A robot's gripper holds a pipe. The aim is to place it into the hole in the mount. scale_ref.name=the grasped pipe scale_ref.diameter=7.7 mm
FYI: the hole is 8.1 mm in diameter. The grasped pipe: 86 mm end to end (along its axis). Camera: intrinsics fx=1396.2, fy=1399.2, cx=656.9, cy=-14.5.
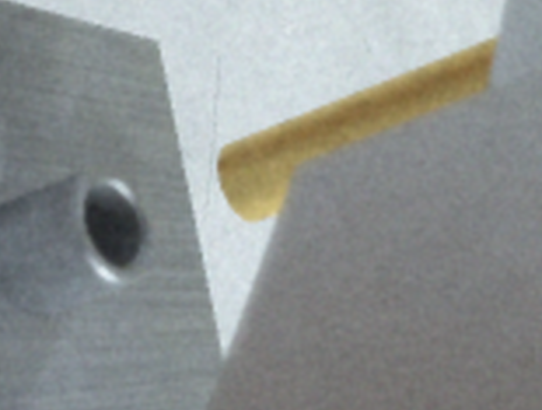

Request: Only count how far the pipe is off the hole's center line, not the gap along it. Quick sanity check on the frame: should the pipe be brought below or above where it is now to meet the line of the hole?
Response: Above
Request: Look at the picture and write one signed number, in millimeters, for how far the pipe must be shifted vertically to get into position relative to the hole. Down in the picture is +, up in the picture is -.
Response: -1 mm
